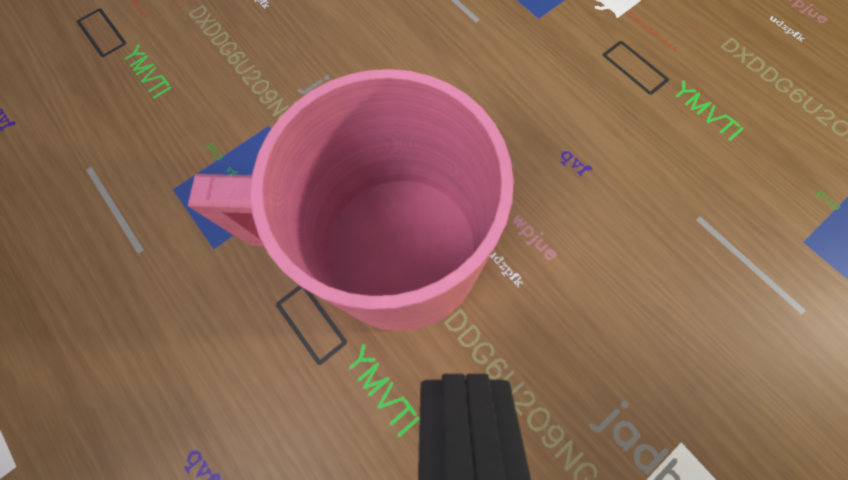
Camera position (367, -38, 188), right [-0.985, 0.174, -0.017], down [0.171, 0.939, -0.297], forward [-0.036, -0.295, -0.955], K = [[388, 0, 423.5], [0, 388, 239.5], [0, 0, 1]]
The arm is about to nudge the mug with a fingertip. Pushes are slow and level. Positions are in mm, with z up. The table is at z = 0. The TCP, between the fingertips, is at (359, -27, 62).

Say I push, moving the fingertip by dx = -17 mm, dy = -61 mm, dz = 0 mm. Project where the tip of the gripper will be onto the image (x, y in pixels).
(475, 201)

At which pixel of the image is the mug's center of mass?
(381, 227)

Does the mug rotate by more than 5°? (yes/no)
yes

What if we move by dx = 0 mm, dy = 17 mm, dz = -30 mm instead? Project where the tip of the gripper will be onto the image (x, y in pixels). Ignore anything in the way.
(466, 435)

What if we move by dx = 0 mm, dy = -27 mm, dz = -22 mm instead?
(444, 313)

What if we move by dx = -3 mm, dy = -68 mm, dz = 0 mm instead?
(432, 188)

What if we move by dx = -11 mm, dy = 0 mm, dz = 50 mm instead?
(545, 404)
